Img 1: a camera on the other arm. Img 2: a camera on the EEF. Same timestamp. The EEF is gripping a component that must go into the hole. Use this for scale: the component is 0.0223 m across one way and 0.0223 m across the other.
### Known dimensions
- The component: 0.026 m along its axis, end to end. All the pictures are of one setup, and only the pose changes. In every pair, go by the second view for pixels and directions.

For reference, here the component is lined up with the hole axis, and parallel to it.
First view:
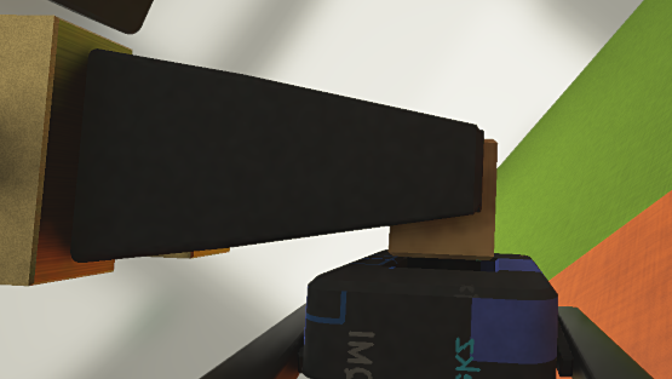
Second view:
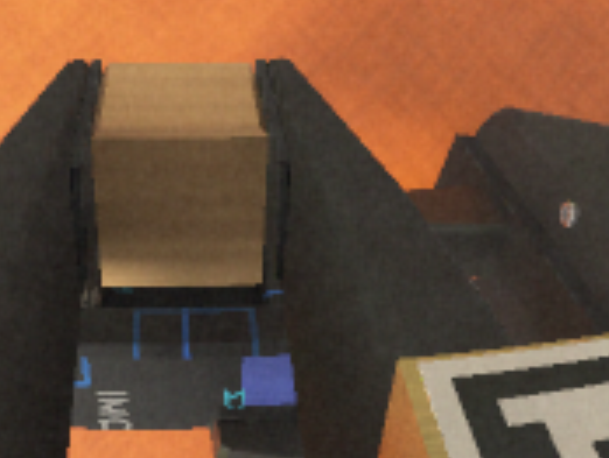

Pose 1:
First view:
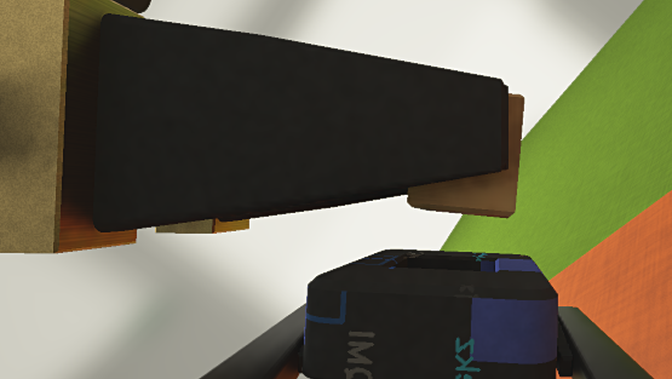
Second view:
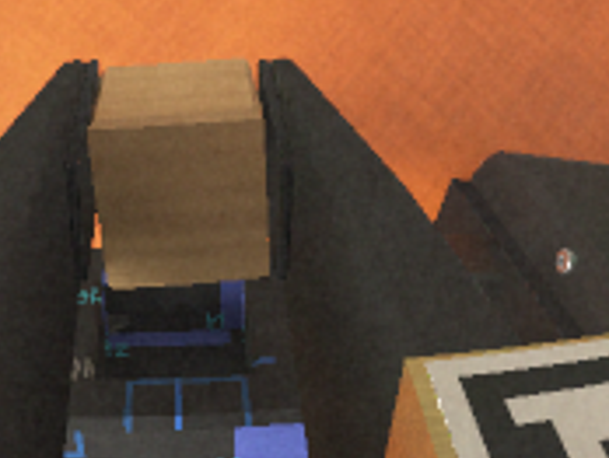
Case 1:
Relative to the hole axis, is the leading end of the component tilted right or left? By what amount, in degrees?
right, 2°
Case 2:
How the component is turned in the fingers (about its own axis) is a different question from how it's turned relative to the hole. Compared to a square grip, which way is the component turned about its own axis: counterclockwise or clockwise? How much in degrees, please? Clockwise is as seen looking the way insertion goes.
0°
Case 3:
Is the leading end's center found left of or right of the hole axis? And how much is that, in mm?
right, 2.8 mm
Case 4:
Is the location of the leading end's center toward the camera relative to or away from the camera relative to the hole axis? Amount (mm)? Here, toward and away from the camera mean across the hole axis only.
away, 4.0 mm
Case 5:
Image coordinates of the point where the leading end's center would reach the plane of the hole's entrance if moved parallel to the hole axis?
x=190, y=306
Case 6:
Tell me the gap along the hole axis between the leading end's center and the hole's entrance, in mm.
11.5 mm

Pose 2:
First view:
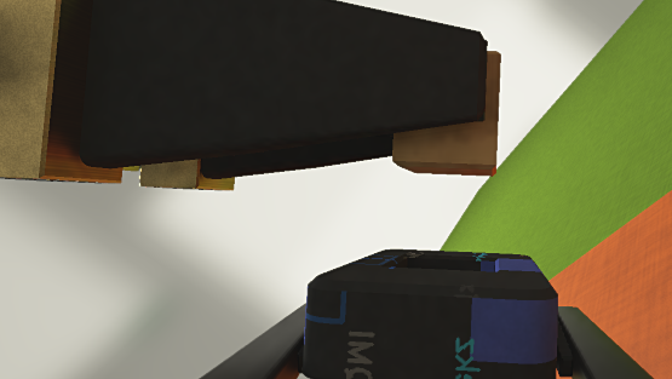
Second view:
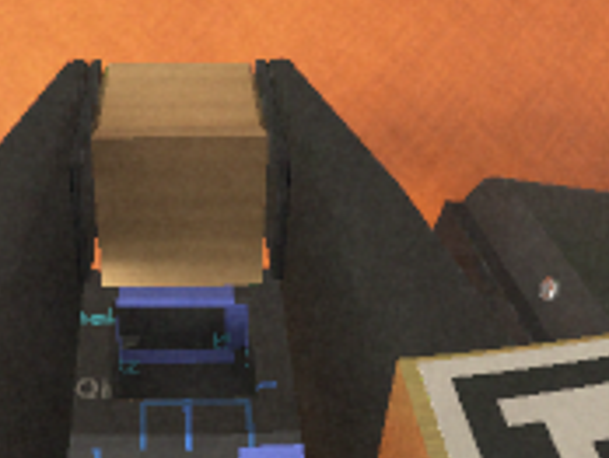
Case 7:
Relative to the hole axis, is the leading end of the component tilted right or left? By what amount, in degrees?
0°
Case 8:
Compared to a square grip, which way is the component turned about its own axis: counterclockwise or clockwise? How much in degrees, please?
0°
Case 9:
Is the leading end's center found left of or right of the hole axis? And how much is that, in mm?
0.0 mm
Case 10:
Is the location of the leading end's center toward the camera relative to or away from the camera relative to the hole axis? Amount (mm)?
toward, 0.1 mm
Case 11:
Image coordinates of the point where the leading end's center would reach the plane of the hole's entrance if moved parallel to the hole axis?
x=183, y=346
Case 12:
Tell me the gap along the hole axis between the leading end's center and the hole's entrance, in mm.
21.2 mm

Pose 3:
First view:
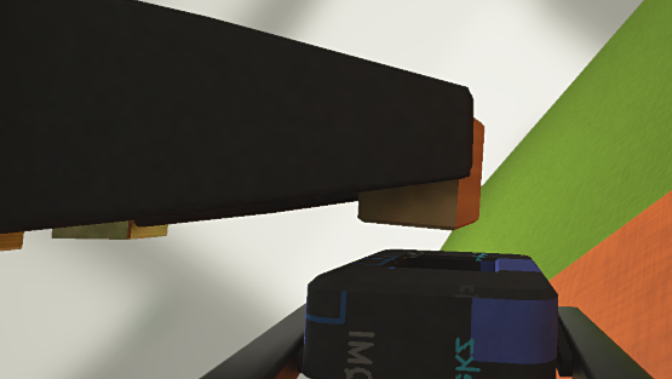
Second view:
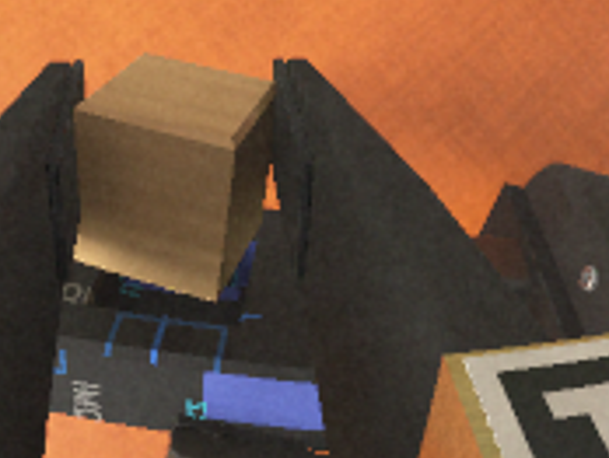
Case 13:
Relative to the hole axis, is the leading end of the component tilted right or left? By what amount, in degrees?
left, 4°
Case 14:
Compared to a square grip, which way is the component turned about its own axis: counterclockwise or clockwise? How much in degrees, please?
clockwise, 21°
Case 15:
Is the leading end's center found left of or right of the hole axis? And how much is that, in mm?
left, 1.4 mm
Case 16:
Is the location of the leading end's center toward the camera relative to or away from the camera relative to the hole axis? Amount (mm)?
toward, 5.8 mm
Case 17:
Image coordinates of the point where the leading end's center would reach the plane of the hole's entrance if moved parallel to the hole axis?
x=169, y=290
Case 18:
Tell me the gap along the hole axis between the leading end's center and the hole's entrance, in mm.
8.9 mm
